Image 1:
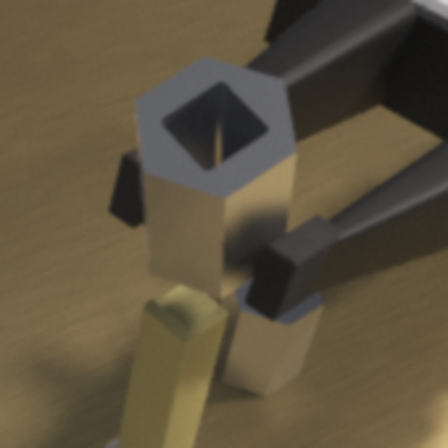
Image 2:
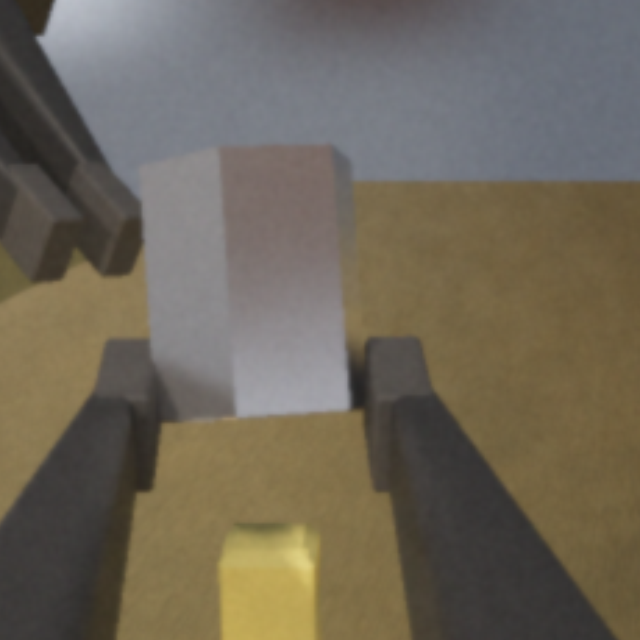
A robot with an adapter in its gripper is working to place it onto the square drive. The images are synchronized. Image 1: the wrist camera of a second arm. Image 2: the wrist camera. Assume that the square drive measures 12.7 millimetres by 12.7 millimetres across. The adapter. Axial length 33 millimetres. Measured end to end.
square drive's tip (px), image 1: [187, 304]
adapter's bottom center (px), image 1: [211, 234]
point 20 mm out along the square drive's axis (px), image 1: [203, 231]
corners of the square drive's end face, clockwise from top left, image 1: [150, 300], [187, 276], [224, 307], [187, 332]
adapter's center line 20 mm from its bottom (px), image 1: [213, 171]
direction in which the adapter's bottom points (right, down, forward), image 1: [0.13, 0.36, 0.92]
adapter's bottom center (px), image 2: [264, 416]
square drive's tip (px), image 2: [269, 536]
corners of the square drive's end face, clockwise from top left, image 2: [234, 521], [311, 522], [306, 552], [226, 551]
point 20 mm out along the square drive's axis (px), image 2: [265, 392]
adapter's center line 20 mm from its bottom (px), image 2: [253, 261]
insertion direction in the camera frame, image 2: [0.05, 0.97, 0.25]
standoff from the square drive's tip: 18 mm
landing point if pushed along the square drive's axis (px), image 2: [268, 543]
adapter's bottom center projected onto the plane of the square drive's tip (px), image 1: [196, 297]
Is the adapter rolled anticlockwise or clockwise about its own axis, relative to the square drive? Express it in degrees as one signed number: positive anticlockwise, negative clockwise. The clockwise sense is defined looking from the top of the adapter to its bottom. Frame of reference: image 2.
-7.4
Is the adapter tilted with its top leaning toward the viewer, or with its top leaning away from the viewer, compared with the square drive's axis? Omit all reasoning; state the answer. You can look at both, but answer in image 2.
away
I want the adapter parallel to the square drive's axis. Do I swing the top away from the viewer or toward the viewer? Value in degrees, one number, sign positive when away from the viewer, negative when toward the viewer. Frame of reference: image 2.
-16.1
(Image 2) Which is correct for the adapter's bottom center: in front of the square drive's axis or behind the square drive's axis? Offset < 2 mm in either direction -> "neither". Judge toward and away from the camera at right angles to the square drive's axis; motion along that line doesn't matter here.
in front
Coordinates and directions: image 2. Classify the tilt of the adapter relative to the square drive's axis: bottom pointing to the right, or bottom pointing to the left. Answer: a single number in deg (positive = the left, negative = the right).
-2.0
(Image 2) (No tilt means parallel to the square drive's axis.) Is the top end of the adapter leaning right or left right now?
Left
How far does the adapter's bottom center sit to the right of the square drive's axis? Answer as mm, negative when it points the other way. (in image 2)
0
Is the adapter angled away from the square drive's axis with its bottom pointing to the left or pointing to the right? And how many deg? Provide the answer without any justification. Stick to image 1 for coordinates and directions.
6.3° right
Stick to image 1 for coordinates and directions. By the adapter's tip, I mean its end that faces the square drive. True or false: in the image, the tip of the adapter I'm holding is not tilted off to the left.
True
